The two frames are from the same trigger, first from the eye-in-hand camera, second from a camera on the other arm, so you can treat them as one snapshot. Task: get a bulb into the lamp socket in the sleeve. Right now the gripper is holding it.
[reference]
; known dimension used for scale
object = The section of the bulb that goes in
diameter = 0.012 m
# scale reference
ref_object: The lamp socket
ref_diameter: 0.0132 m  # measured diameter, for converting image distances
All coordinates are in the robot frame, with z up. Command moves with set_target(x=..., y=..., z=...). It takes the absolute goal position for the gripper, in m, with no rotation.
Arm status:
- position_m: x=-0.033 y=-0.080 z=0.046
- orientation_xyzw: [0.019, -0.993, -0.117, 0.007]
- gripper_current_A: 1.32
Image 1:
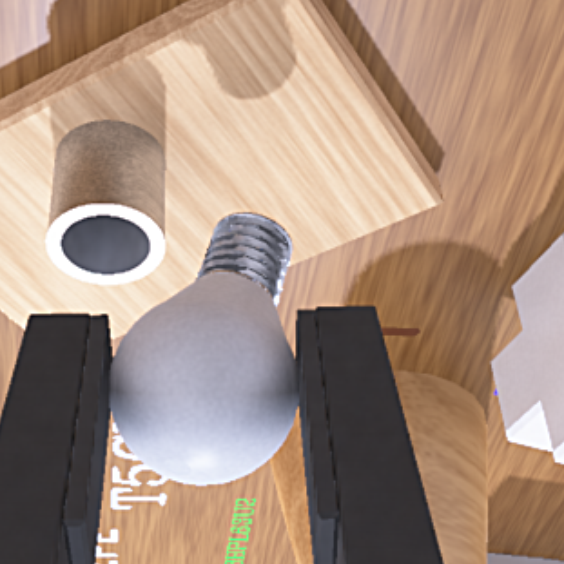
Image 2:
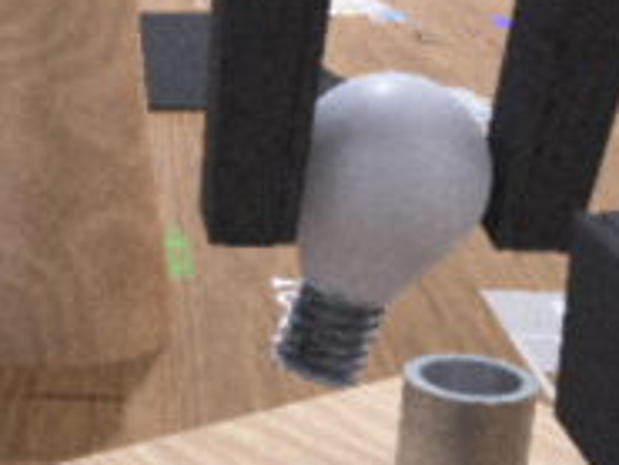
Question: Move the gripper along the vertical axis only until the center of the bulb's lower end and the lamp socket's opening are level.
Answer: set_target(x=-0.033, y=-0.080, z=0.044)

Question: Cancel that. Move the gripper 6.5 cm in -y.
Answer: set_target(x=-0.033, y=-0.145, z=0.046)
